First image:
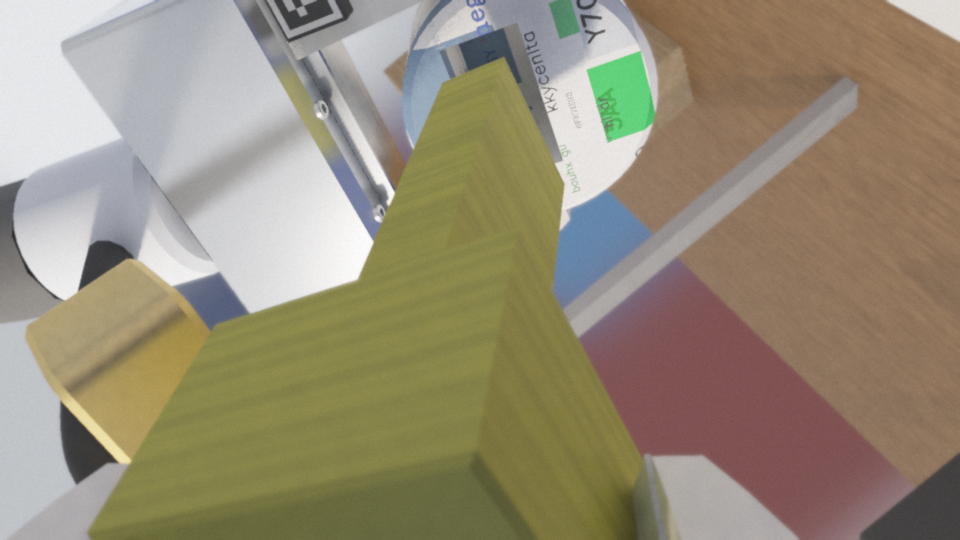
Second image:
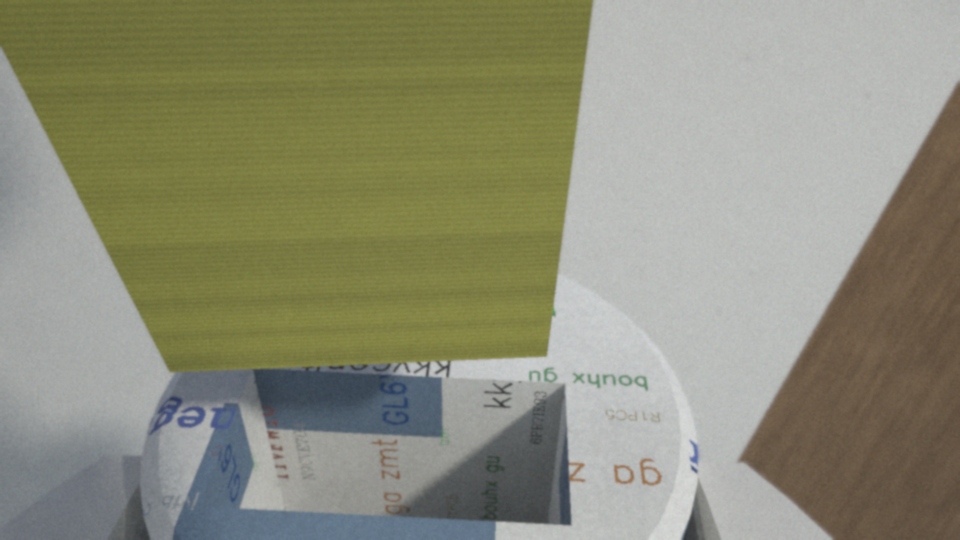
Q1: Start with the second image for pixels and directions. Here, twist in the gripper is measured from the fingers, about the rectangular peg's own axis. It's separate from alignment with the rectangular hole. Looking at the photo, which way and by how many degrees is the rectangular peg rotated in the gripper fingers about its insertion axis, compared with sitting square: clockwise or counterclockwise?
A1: counterclockwise, 27.1°
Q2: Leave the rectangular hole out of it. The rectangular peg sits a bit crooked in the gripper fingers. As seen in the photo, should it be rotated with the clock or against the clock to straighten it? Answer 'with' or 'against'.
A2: with
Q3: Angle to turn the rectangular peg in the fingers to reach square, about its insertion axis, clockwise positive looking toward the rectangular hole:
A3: +27.1°
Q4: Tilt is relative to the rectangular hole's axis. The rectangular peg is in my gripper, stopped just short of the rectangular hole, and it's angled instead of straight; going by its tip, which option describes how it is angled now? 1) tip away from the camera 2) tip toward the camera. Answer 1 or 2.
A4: 1
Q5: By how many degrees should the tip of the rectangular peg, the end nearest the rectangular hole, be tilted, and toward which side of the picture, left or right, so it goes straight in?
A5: 2.1° to the left
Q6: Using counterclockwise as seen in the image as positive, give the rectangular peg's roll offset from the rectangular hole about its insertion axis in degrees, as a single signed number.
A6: 6.2
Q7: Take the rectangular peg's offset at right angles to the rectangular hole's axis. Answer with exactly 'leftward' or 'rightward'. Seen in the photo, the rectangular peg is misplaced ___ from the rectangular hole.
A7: leftward
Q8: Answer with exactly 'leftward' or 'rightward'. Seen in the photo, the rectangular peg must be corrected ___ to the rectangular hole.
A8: rightward
